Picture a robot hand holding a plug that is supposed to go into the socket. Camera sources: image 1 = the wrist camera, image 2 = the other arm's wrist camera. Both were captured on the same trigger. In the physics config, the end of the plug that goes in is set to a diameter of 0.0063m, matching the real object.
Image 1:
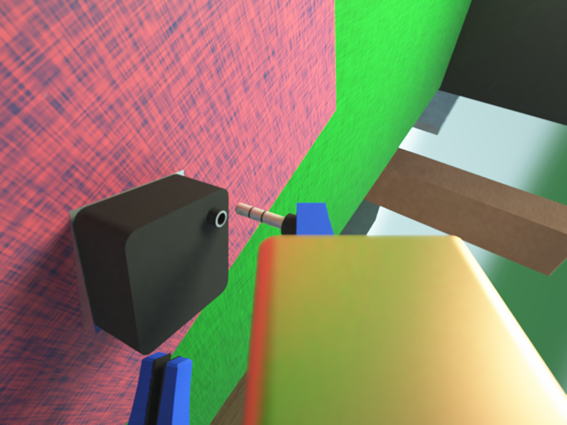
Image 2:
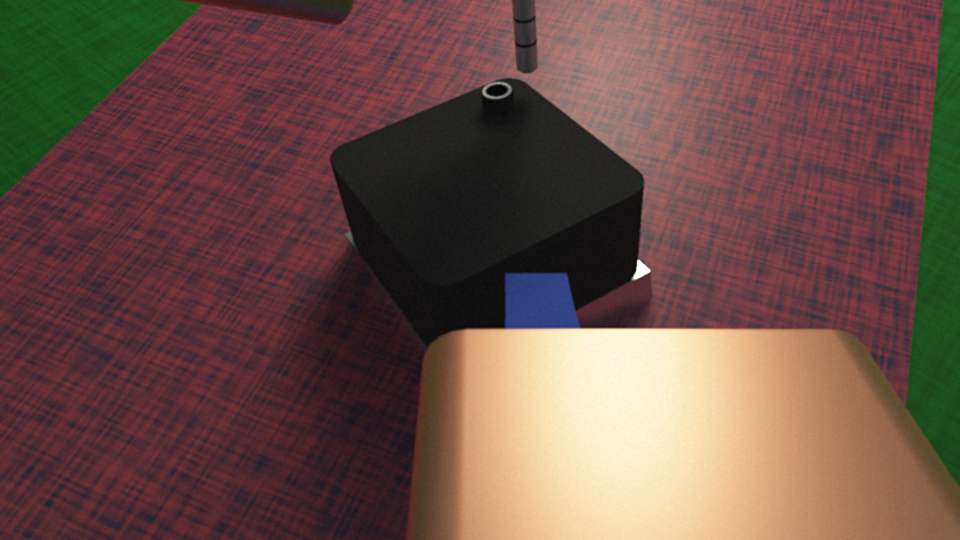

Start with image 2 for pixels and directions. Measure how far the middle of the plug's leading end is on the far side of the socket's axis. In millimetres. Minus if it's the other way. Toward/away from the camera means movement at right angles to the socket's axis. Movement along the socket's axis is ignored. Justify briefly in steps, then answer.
Image 2: tip at (527, 69), socket at (497, 90)
Image 1: tip at (237, 208), socket at (221, 218)
Let g be the gap along the axis, d the offset away from image 2's camera, and s the offset to the right in image 2
s ≈ 9.4 mm
In image 2 it looks 5.1 mm out along the axis: 0.84 g + 0.54 d - 0.01 s = 5.1
In image 1 it looks -8.3 mm across the axis (down is positive): -1.0 d - 0.07 s = -8.3
Solving: g = 1.3 mm, d = 7.6 mm
Answer: +7.6
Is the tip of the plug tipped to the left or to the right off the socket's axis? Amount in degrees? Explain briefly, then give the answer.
Tip at (527, 69)
20 mm back along its center line: (523, 6)
If it were straight, that would be at (523, 6)
The difference has a component of 0.0 px to the left
At about 3.6 px/mm, that's 0.0 / 3.6 = 0.0 mm
Its tail end leans asin(0.0 / 20) = 0° that way
Answer: 0°
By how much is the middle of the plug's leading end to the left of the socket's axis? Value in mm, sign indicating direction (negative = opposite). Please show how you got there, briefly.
Tip at (527, 69), socket at (497, 90)
Gap along the axis ≈ 1.3 mm
Pushed straight in, it lands at (527, 73)
Its miss has a component of 31.8 px to the right
Scale that way ≈ 3.39 px/mm
Offset = 31.8 / 3.39 = 9.4 mm
Answer: -9.4
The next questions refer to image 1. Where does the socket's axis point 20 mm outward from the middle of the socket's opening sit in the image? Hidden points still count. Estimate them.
(254, 230)
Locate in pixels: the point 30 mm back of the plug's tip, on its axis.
(286, 224)
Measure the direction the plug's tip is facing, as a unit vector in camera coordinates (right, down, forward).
[-0.87, -0.28, 0.42]
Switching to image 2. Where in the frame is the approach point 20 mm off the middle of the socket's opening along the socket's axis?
(491, 27)
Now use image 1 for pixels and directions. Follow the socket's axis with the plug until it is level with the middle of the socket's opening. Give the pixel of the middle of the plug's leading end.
(235, 207)
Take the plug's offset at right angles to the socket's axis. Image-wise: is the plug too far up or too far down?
Too far up
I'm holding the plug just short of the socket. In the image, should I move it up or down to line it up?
down
